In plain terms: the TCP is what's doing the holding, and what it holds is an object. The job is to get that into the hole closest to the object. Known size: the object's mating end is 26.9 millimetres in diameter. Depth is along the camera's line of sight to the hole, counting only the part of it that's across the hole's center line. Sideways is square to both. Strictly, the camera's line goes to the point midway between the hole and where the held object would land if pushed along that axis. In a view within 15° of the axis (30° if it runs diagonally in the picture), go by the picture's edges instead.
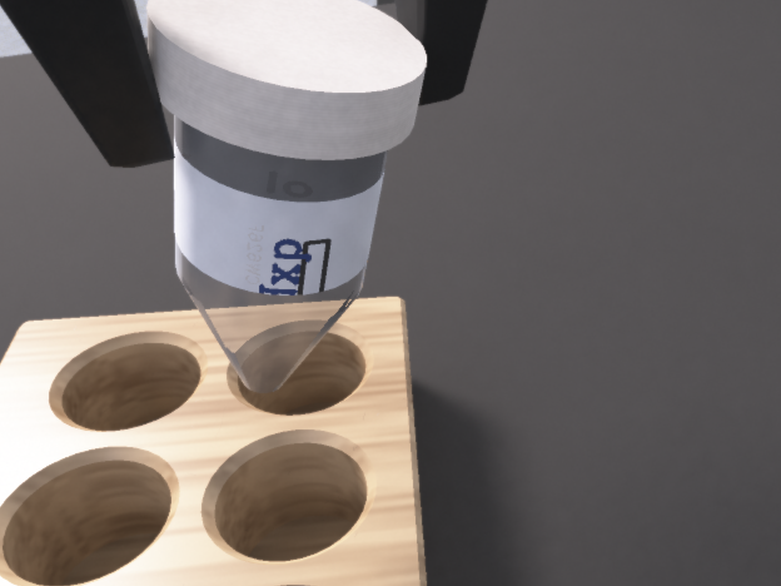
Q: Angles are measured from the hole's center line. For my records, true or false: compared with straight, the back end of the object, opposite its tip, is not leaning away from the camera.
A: True
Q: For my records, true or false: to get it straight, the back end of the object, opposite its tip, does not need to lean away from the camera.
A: False
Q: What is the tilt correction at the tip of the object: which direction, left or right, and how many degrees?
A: Right, 13°
